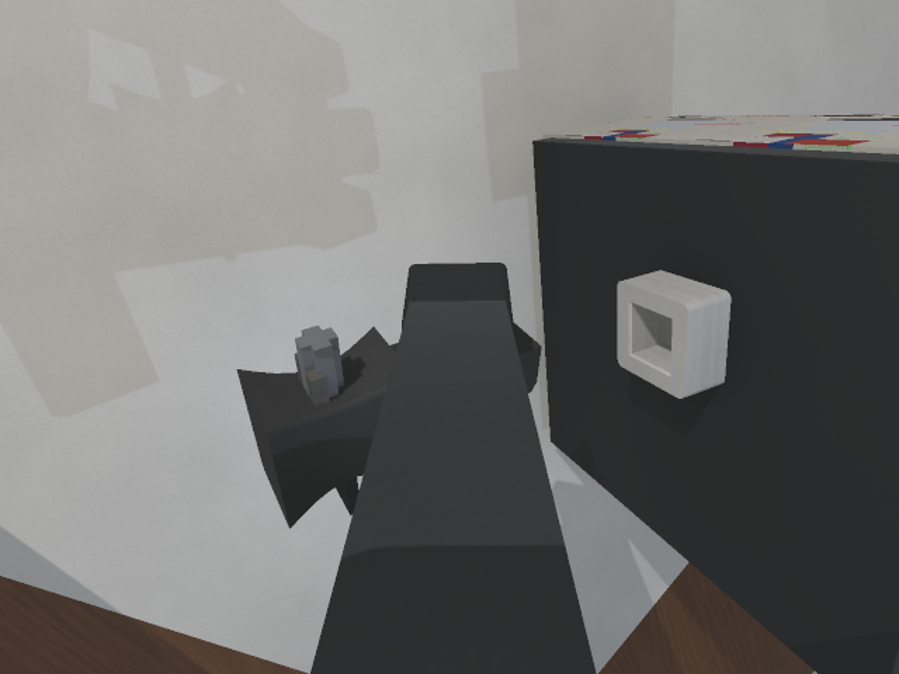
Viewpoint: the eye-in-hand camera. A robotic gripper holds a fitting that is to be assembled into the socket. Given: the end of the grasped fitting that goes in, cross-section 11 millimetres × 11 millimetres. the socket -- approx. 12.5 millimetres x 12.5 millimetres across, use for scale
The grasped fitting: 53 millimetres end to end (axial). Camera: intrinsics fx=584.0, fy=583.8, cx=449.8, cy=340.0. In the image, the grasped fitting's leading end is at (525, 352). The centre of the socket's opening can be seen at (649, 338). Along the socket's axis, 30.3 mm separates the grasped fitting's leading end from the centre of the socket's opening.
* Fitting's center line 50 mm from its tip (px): (282, 443)
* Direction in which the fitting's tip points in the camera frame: [0.86, -0.30, 0.41]
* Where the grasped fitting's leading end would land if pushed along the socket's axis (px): (646, 315)
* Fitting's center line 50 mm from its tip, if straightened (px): (275, 428)

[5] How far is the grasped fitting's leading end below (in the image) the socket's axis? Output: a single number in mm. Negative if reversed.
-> -5

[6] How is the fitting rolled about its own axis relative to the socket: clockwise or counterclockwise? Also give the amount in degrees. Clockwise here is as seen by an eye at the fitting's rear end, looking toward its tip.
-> Clockwise, 15°

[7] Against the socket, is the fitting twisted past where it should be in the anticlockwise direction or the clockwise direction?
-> clockwise

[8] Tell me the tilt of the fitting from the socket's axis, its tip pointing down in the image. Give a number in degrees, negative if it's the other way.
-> -3

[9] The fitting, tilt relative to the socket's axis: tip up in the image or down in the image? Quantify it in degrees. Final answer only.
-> Up, 3°

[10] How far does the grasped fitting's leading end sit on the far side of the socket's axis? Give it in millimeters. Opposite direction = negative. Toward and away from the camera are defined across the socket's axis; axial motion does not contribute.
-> -2

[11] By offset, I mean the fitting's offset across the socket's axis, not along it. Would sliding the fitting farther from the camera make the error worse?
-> No

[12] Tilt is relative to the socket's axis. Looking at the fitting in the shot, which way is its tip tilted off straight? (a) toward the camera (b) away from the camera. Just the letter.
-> b

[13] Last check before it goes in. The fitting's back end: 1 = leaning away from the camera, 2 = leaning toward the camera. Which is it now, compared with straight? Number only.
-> 2
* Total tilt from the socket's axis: 6°
